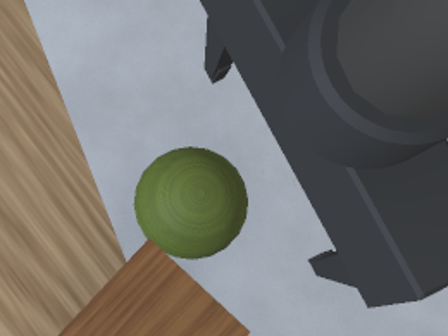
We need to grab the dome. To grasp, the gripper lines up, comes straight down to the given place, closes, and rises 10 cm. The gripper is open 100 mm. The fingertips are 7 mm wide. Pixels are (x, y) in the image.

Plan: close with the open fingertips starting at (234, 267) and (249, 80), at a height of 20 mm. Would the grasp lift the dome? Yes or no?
No
